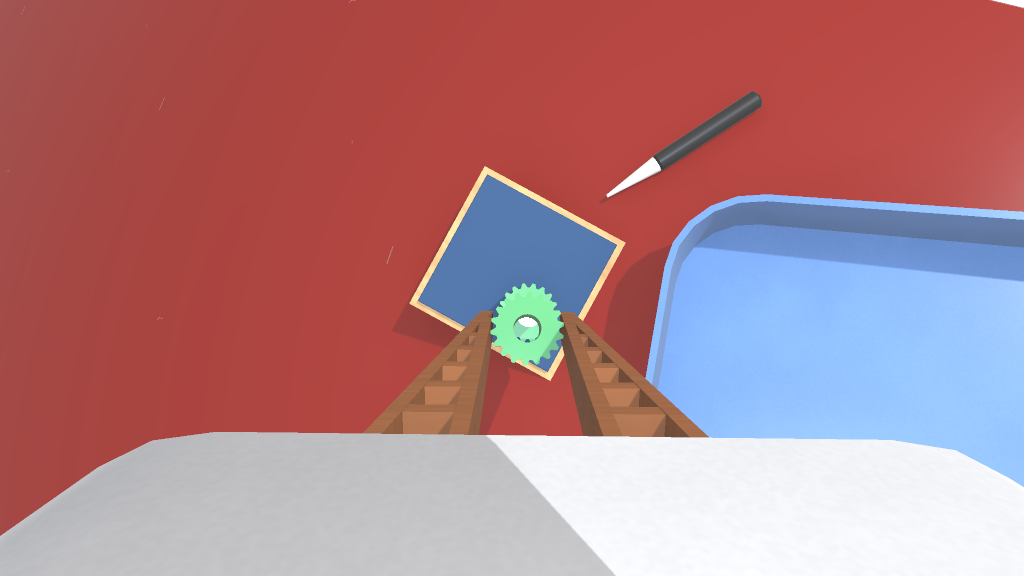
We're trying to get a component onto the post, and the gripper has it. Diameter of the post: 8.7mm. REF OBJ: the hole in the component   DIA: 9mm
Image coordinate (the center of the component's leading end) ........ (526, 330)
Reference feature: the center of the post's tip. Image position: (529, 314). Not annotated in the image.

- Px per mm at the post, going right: 2.8
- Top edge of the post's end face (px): (529, 302)
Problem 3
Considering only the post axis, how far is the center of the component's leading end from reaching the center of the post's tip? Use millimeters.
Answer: Unclear from nearly end-on: about 0 to 7 mm. A side view would settle it.
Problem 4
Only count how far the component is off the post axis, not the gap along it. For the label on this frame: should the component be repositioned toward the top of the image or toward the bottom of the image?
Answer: Top
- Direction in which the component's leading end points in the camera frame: [0.01, 0.11, 0.99]
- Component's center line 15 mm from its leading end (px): (527, 328)
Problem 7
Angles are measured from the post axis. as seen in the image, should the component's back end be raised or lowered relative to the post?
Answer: it should be lowered.
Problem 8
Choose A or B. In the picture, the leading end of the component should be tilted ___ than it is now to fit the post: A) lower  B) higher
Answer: B
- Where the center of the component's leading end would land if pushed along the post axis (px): (526, 329)
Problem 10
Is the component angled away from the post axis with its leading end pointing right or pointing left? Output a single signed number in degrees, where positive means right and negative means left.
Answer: 0
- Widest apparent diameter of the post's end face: 25 px
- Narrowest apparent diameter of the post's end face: 24 px
